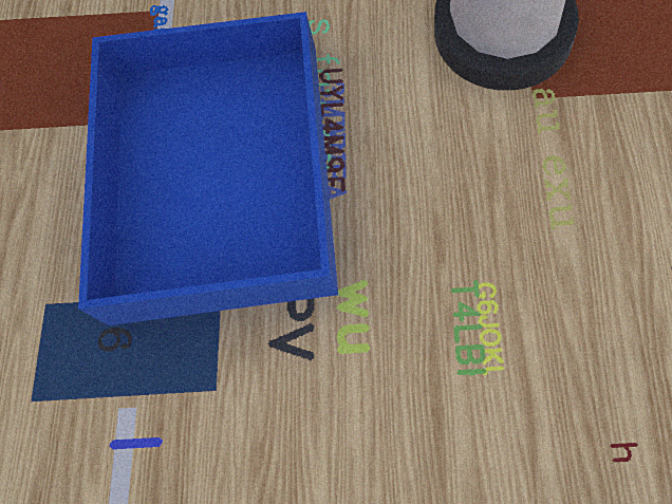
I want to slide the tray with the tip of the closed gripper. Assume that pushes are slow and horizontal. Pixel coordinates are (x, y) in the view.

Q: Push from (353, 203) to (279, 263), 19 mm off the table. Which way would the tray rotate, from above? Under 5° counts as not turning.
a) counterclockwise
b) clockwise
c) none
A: b

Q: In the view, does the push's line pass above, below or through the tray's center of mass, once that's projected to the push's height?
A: Below it

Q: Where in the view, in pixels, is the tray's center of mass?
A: (214, 167)

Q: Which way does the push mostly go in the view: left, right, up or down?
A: left
